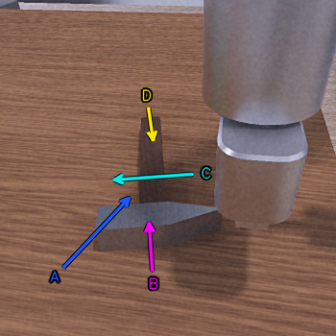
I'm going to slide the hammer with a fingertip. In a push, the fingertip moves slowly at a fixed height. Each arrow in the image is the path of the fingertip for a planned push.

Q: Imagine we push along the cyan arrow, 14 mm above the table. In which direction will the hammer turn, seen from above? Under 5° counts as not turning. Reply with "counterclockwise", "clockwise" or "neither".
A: counterclockwise
